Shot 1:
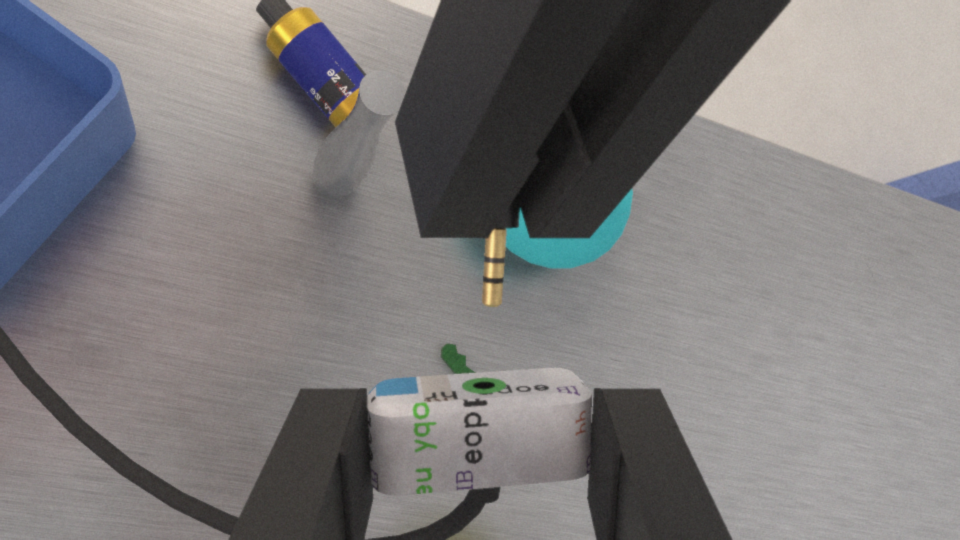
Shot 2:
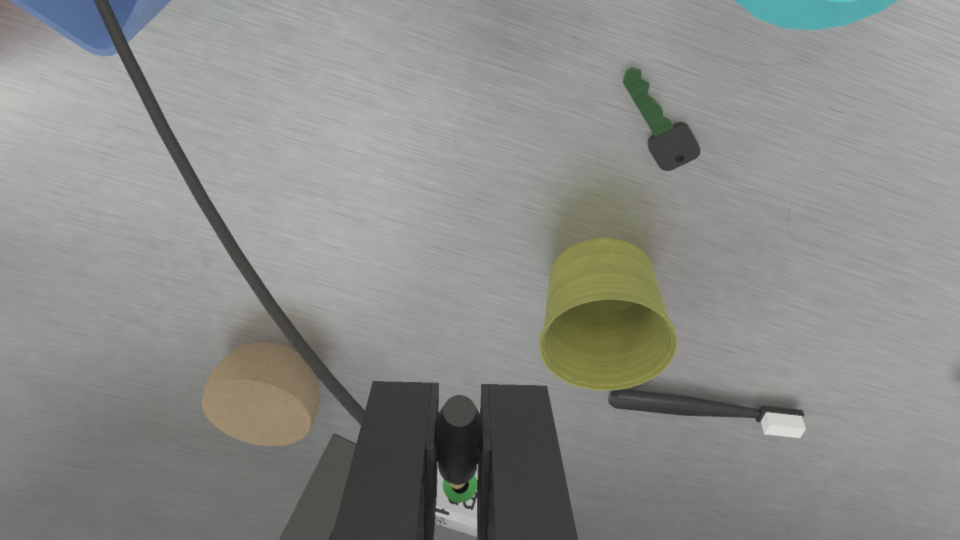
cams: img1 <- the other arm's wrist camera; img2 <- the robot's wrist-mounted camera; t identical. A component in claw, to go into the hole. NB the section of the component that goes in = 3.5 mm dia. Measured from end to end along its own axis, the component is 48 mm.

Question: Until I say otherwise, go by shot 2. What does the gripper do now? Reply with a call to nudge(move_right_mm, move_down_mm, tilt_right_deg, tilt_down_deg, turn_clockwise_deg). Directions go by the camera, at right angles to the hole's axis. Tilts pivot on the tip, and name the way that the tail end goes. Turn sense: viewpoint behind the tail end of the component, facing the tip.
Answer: nudge(-0.6, -2.6, -5, 0, 0)
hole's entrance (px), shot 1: x=483, y=385
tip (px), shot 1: x=491, y=305
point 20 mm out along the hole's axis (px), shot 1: x=481, y=277
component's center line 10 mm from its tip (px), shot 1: x=495, y=248
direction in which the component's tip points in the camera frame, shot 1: [-0.06, 0.98, 0.16]
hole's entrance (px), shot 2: x=460, y=484
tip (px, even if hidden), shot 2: x=457, y=480
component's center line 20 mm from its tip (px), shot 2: x=457, y=456
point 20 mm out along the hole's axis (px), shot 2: x=452, y=462
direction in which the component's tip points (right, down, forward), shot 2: [-0.03, 0.48, 0.88]
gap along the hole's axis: 0.0154 m
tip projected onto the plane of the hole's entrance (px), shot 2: x=462, y=496
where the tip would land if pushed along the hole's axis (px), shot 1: x=493, y=389
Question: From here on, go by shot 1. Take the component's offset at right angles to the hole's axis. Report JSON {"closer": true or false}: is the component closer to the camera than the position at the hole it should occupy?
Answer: {"closer": true}
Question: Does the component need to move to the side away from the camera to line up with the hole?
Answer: Yes
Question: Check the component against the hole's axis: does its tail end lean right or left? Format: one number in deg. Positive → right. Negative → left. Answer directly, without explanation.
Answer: 5
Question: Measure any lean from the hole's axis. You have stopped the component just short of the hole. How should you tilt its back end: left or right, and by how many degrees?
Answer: Left, 5°
